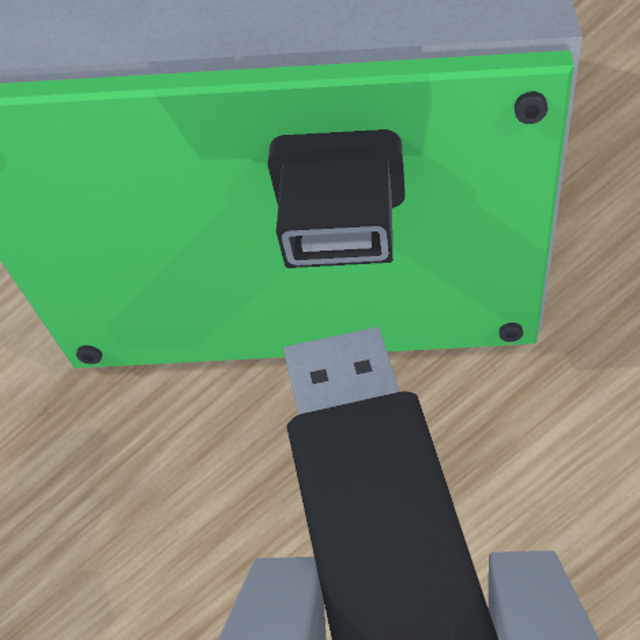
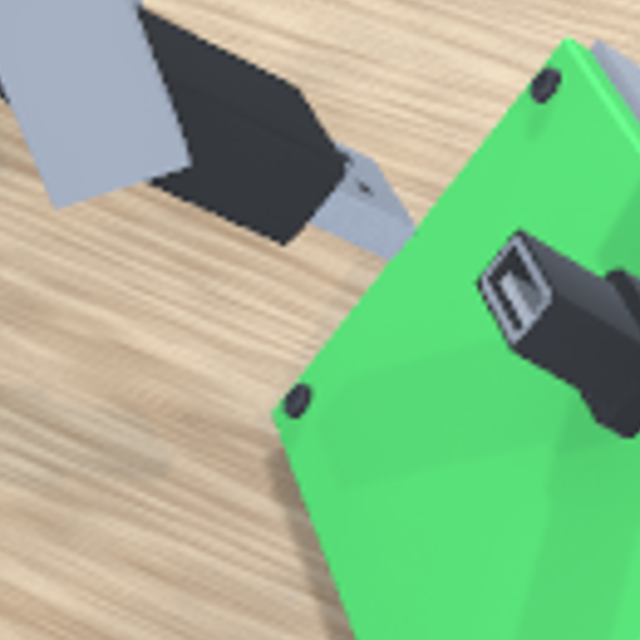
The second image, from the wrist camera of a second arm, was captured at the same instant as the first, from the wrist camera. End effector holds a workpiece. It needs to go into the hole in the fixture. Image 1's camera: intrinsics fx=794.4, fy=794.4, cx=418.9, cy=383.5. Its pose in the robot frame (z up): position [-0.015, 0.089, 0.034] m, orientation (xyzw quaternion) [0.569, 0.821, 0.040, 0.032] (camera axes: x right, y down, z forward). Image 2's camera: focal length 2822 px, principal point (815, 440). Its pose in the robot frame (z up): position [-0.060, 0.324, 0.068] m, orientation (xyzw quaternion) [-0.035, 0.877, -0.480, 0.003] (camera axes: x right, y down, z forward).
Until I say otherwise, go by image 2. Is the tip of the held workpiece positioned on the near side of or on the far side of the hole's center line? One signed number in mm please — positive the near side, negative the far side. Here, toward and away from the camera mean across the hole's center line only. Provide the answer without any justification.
0.0

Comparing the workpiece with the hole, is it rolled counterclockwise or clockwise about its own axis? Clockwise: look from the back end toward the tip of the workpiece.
clockwise

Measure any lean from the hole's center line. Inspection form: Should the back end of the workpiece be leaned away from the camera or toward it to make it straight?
The back end should be leaned 13° away from the camera.

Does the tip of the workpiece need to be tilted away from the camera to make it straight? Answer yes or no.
no
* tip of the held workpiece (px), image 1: (332, 346)
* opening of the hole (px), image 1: (335, 246)
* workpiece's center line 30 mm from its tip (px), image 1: (392, 568)
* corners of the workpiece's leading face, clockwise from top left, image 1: (282, 345), (379, 325), (380, 347), (287, 367)
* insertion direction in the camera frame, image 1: [-0.04, -0.82, 0.57]
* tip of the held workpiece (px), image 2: (383, 210)
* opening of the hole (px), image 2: (515, 288)
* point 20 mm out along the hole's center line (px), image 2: (360, 197)
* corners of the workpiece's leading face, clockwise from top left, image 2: (374, 158), (419, 229), (391, 263), (347, 192)
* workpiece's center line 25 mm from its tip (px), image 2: (188, 116)
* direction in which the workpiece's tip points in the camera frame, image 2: [0.60, 0.29, 0.74]
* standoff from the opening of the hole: 17.2 mm
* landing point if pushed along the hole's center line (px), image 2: (515, 288)
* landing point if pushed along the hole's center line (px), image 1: (336, 246)
